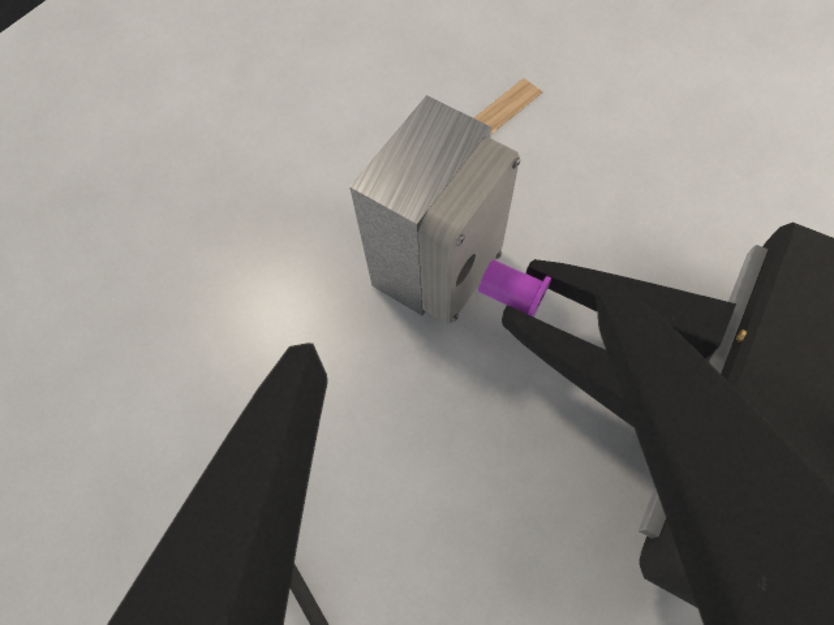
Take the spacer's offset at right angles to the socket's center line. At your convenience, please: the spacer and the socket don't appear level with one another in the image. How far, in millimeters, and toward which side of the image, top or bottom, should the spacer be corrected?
Toward the bottom, 2.3 mm
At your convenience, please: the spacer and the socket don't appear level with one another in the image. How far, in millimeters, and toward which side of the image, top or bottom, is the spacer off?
Toward the top, 2.3 mm
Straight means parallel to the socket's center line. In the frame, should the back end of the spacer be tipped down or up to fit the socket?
down
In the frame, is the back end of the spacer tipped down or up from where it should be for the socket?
up
